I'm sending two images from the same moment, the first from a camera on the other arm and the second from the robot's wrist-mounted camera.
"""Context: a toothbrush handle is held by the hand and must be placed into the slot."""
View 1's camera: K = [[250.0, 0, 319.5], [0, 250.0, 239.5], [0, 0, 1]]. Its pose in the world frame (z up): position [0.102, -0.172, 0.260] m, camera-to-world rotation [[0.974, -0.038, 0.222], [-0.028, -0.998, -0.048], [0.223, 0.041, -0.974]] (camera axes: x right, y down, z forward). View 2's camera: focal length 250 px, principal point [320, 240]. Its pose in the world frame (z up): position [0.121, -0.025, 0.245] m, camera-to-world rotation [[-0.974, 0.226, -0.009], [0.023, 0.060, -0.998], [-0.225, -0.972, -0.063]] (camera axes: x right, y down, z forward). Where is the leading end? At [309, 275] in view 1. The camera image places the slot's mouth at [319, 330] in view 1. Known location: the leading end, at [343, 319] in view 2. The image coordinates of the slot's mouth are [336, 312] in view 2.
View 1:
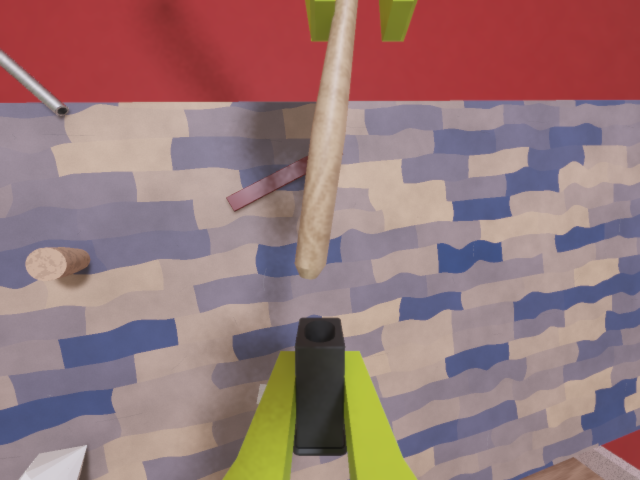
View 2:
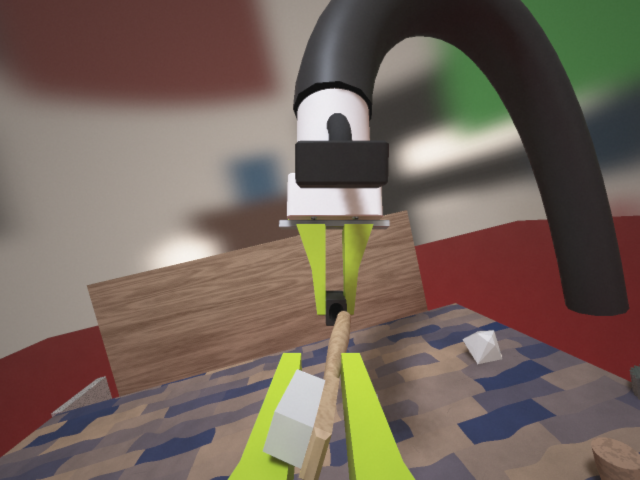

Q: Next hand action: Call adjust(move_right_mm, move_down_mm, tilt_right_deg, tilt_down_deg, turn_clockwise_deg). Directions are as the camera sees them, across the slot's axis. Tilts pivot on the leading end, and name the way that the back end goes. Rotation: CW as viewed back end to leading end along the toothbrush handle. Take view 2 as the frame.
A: adjust(-3.6, 0.1, 8, 1, -17)
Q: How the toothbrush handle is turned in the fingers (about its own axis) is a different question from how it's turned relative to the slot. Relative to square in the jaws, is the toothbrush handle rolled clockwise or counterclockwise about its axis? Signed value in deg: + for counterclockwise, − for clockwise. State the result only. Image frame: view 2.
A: -17
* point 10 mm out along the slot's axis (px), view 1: [319, 303]
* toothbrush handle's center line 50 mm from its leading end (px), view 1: [331, 115]
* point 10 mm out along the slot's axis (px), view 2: [337, 316]
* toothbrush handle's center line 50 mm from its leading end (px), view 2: [338, 345]
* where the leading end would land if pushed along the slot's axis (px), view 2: [341, 312]
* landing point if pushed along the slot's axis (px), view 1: [309, 330]
